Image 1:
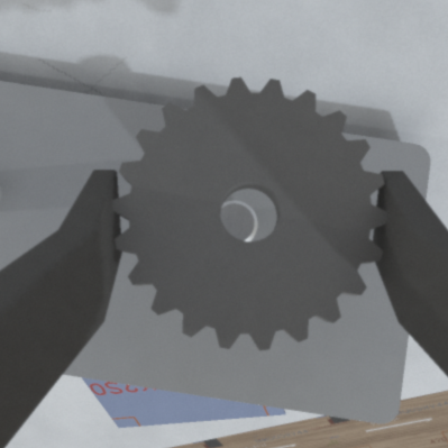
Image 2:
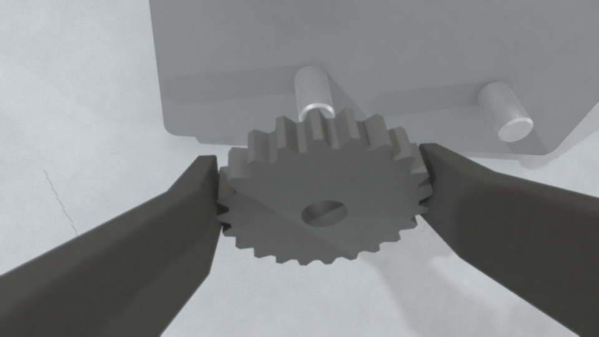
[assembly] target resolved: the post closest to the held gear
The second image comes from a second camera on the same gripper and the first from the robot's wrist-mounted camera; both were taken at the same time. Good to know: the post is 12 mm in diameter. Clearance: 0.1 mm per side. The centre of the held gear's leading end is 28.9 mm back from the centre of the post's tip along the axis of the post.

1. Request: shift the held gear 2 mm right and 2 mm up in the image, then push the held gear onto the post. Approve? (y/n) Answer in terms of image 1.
No. That move goes the wrong way. Move the held gear 2 mm left and 2 mm up in the image. Then slide it straight on.
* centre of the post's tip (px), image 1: (234, 223)
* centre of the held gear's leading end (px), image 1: (248, 216)
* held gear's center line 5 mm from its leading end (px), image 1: (249, 214)
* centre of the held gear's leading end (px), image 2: (320, 185)
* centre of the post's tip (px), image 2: (317, 119)
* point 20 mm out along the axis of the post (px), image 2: (324, 164)
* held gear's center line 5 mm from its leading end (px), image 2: (322, 199)
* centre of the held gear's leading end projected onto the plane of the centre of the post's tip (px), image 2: (309, 115)
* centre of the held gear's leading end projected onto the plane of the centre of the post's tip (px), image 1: (244, 229)
